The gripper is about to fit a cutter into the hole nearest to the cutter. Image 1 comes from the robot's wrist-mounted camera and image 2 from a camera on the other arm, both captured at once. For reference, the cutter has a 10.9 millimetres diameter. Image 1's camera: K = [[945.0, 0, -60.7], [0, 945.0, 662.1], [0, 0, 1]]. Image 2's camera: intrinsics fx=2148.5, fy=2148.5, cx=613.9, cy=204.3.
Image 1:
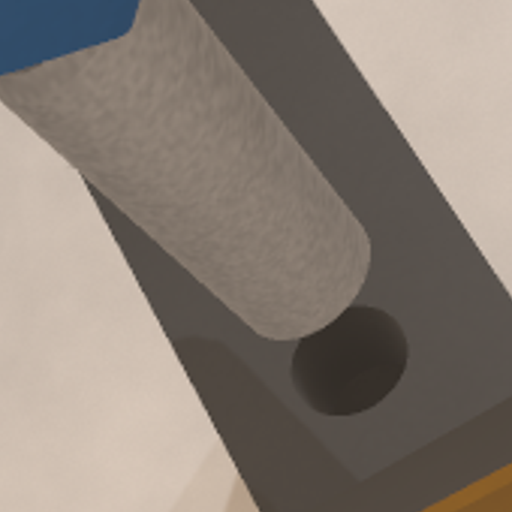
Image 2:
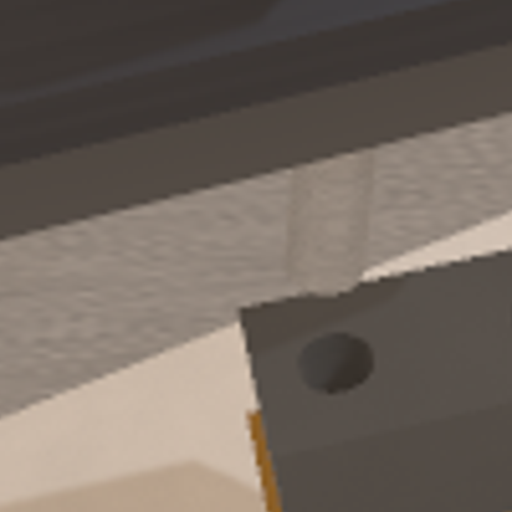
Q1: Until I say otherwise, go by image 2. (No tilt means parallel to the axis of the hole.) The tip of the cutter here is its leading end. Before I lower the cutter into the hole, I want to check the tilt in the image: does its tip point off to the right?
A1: No
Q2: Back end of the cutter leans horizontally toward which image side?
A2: Right
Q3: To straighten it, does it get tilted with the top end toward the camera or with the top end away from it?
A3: Top toward
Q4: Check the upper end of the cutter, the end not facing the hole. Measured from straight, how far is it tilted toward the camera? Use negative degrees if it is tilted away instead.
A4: -6°
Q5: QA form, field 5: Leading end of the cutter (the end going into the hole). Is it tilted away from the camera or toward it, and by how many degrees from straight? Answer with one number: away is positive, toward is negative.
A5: -6°
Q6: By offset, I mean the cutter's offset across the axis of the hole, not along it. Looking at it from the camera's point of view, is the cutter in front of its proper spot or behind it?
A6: front
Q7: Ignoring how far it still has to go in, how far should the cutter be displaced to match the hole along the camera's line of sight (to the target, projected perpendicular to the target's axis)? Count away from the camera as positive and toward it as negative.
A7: +1.0 mm
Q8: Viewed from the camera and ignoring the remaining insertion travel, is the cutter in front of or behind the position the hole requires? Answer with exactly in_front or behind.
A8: in_front
